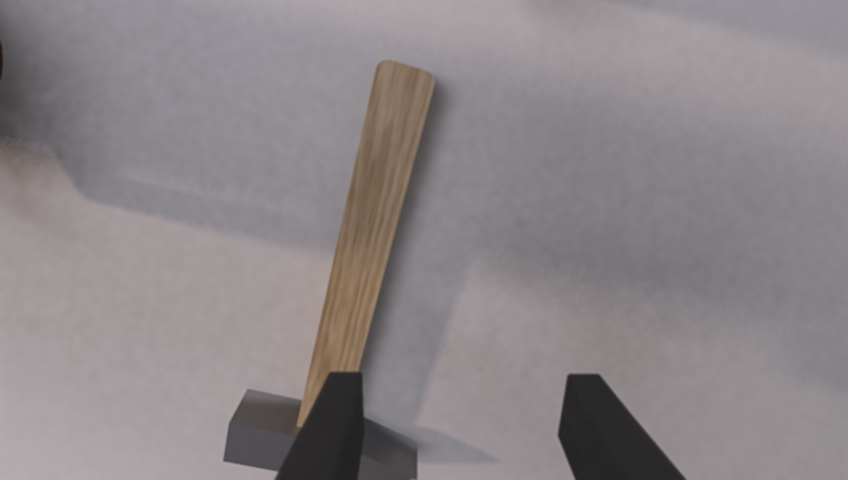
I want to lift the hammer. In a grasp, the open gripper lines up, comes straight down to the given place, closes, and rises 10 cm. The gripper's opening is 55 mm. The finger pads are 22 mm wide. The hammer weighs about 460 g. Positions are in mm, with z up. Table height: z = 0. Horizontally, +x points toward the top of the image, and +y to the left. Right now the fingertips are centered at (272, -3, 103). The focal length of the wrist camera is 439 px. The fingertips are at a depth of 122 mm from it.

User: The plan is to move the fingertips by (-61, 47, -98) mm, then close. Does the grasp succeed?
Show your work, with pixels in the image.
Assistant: Open fingertips: (301, 367) and (404, 368)
Their height above the table: 5 mm
Way in: clear.
The fingers overlap it by 15 mm from their tips.
Width at the pads: 31 mm
Once gripped, the pads press on it head-on.
Weight: about 460 g
Center of mass: (315, 422), 30 mm horizontally from the middle of where it's gripped
The pads can hold that.
Answer: Yes.

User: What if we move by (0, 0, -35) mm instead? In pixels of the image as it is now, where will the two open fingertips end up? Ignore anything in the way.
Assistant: (374, 335) and (531, 336)

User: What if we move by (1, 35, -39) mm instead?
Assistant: (278, 328) and (432, 330)

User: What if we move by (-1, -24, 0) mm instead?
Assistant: (452, 407) and (648, 408)

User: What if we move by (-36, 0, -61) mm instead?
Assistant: (383, 372) and (509, 373)

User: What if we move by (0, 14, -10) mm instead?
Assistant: (319, 381) and (504, 383)

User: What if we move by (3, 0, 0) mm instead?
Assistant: (363, 395) and (563, 397)

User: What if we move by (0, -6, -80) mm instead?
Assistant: (397, 278) and (519, 280)

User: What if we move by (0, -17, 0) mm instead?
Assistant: (427, 404) and (624, 405)
